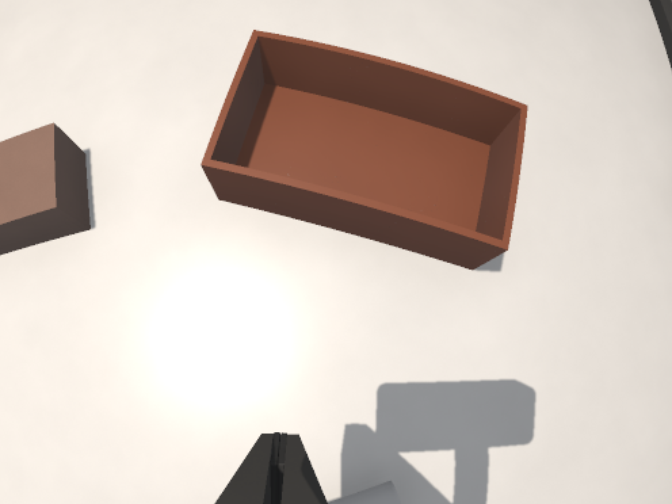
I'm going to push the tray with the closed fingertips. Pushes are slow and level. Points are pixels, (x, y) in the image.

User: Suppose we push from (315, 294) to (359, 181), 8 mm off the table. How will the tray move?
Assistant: It slides along with almost no turn.

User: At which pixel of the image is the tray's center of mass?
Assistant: (368, 153)

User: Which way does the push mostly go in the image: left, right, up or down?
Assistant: up
